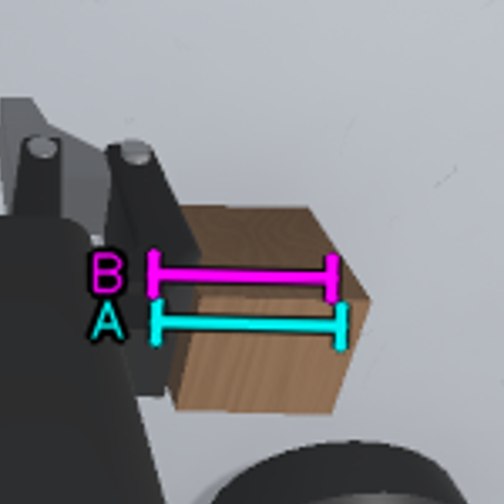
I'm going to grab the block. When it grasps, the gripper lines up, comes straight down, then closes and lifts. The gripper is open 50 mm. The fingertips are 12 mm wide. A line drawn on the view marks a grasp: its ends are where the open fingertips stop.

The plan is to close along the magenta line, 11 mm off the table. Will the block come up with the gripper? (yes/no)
yes
